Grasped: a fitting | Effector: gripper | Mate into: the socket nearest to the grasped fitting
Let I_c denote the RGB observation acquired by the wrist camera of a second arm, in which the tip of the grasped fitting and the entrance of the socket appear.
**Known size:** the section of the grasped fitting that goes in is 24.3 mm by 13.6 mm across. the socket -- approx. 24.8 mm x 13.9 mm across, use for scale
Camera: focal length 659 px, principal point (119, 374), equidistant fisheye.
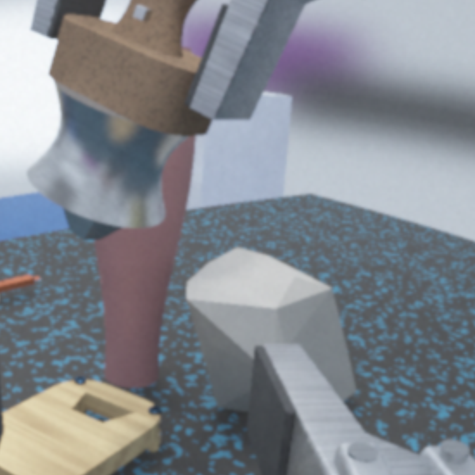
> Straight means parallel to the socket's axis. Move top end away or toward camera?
away
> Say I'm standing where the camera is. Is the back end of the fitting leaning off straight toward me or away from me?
Toward
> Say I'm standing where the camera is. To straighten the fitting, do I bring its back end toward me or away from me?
Away
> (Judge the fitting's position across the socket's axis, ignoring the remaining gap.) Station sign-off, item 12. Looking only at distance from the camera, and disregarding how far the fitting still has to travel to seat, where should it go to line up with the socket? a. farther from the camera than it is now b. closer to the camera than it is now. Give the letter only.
a
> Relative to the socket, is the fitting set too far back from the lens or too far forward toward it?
Too far forward toward the lens, 7.2 mm.
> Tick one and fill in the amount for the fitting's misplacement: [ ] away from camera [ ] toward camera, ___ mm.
Toward camera, 7.2 mm
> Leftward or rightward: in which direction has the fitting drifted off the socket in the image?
Leftward
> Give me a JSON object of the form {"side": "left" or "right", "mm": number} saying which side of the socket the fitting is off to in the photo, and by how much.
{"side": "left", "mm": 6.0}
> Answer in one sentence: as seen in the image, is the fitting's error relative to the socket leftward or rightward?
Its error is leftward.
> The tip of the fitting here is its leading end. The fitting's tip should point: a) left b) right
b
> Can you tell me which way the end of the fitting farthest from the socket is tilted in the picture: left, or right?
Right
